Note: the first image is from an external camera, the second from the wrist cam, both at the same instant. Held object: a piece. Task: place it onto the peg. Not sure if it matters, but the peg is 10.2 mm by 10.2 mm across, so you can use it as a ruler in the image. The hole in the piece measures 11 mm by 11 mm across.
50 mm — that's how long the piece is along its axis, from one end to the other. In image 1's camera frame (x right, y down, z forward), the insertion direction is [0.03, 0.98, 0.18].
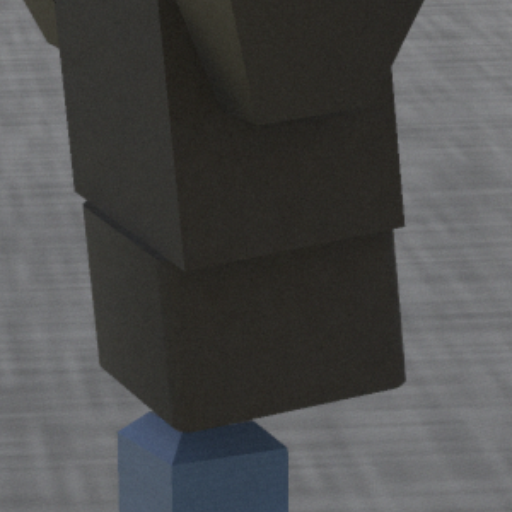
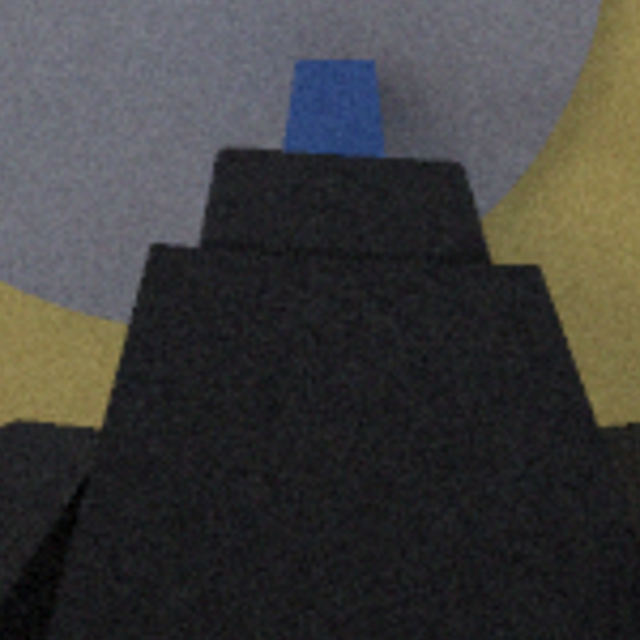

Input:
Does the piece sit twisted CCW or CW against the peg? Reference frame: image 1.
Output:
It sits twisted 5° CW.

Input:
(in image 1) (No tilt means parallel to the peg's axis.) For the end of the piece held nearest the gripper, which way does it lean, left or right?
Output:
left

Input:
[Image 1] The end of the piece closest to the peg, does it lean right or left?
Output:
It leans right.

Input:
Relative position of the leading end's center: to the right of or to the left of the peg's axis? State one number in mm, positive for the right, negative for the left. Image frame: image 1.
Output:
3.9

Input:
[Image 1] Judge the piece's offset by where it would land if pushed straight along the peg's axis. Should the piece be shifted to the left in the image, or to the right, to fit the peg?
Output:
It should be shifted to the left.

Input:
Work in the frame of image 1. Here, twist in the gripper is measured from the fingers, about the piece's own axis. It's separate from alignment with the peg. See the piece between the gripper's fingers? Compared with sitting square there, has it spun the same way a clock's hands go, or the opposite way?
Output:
It has spun the same way as a clock's hands, by 5°.

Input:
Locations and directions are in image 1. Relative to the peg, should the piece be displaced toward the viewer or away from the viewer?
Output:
Toward the viewer

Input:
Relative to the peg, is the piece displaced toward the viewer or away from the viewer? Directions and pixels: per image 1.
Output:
Away from the viewer

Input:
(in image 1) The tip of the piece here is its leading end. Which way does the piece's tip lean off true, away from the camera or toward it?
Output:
Away

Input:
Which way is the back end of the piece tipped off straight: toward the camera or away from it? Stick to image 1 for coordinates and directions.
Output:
The back end is tipped toward the camera.
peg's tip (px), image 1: (201, 416)
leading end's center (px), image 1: (250, 375)
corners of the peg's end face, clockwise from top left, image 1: (148, 411), (219, 401), (254, 421), (182, 431)
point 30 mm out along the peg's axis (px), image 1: (194, 46)
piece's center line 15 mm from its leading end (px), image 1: (232, 196)
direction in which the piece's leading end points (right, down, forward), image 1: [0.11, 0.97, 0.24]
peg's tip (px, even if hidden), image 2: (332, 284)
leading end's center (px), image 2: (332, 255)
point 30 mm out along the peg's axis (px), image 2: (328, 515)
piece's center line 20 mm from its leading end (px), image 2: (337, 417)
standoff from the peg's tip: 2.8 mm
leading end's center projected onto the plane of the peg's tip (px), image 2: (332, 240)
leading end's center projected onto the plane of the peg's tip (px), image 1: (250, 409)
